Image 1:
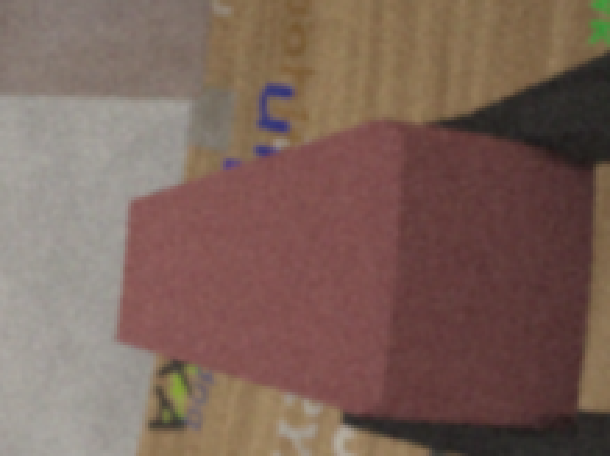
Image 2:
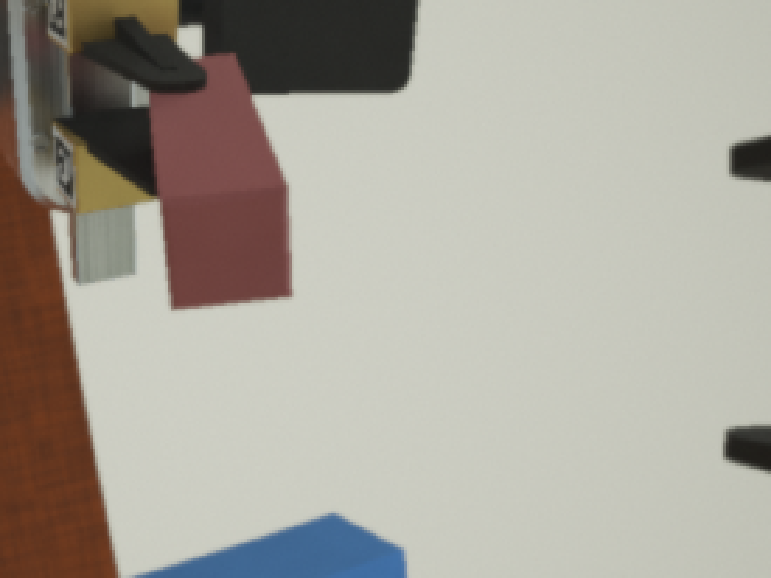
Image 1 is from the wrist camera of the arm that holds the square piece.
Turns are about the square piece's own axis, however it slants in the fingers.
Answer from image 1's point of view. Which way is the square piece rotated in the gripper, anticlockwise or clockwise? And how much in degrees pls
5.0° clockwise
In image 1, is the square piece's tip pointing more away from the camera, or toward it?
Away
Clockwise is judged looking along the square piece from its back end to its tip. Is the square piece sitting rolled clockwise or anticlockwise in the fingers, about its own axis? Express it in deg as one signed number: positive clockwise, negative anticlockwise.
5.0
